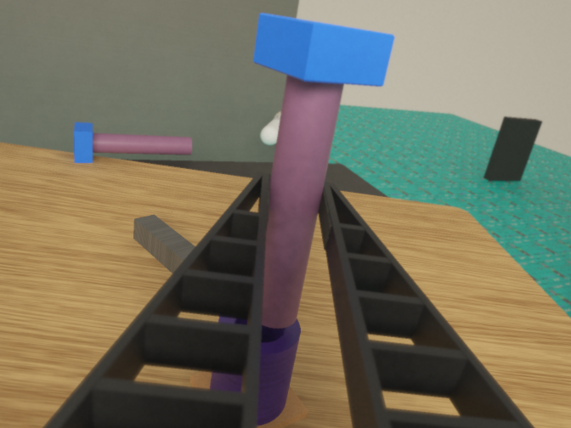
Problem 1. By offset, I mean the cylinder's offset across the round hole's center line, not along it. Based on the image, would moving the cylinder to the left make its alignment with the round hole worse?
No
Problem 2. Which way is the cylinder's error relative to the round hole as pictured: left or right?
Right
